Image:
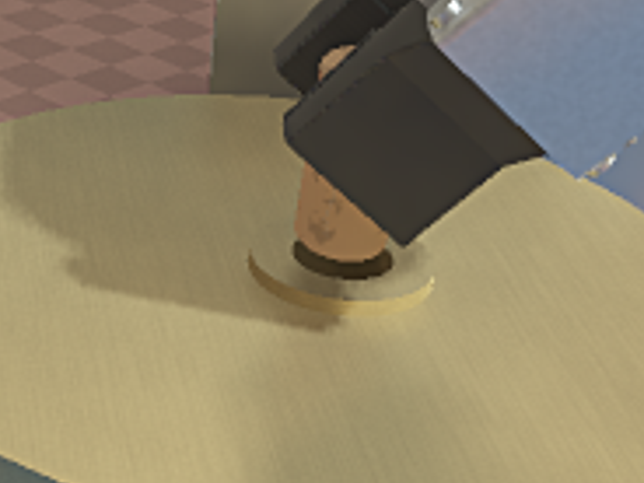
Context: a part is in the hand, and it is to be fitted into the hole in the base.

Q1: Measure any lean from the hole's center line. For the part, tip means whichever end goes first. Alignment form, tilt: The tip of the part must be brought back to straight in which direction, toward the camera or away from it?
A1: The tip must be brought back 8° toward the camera.

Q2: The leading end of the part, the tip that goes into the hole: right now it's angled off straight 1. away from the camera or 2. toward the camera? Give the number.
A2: 1

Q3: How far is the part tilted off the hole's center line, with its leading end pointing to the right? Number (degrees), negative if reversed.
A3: -4

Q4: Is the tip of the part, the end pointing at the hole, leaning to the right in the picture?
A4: No

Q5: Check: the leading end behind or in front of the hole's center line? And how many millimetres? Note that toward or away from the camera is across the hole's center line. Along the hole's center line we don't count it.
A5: 0 mm

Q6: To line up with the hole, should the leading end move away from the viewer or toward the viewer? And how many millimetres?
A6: 0 mm

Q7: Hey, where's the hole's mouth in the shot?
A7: [342, 255]

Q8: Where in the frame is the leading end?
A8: [340, 232]

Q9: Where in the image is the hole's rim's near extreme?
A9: [339, 278]

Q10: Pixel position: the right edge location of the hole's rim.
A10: [393, 262]

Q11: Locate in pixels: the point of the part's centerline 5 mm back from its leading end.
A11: [346, 205]

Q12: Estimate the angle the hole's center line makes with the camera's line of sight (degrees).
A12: 63

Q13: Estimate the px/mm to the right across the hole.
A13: 6.6

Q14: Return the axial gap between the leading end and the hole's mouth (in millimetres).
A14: 4

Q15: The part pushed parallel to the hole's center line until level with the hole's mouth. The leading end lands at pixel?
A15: [337, 255]

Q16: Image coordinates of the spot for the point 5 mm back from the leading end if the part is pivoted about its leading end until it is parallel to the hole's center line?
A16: [344, 202]
